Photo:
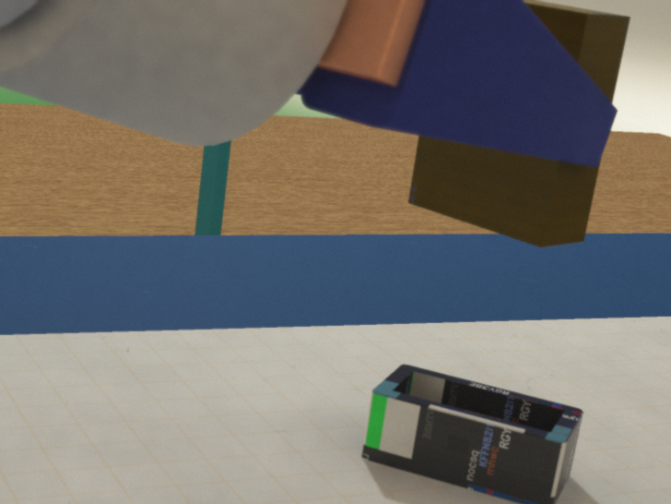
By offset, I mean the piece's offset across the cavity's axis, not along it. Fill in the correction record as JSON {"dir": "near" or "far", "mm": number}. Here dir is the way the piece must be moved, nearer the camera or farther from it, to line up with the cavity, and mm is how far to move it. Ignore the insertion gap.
{"dir": "far", "mm": 21.8}
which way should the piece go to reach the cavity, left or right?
right
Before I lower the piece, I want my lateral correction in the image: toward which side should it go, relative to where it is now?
The right.
